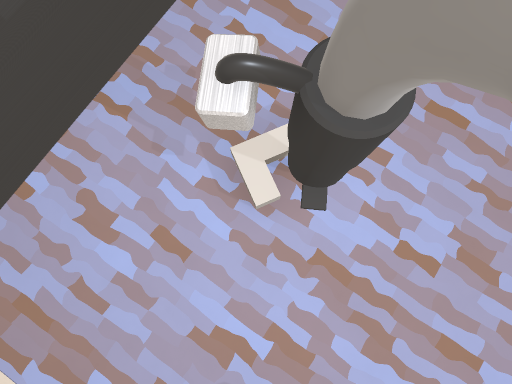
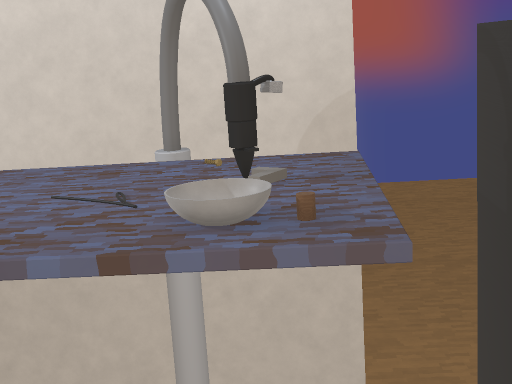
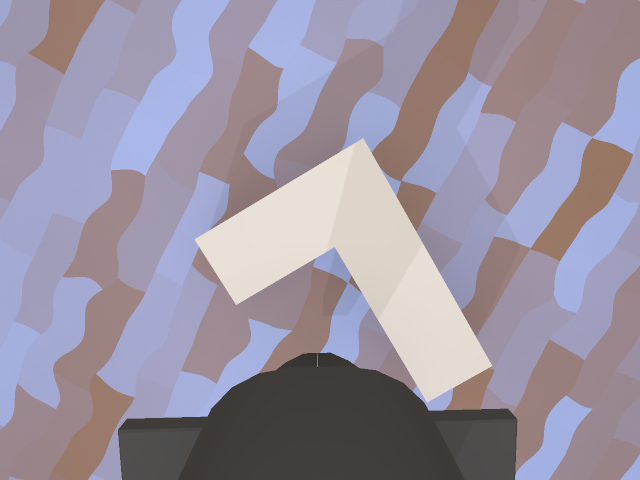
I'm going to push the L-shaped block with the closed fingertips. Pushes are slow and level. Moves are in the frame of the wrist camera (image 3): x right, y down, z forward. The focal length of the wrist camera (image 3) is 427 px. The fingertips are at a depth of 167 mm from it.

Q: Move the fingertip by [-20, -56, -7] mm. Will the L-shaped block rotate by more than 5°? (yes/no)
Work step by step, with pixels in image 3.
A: The push goes from [317, 360] to [263, 218].
In image 3, it goes mostly up.
The center of mass is at [354, 261].
The push's line passes left of the center of mass.
Pushing up, left of the center of mass, turns it clockwise.
Answer: yes
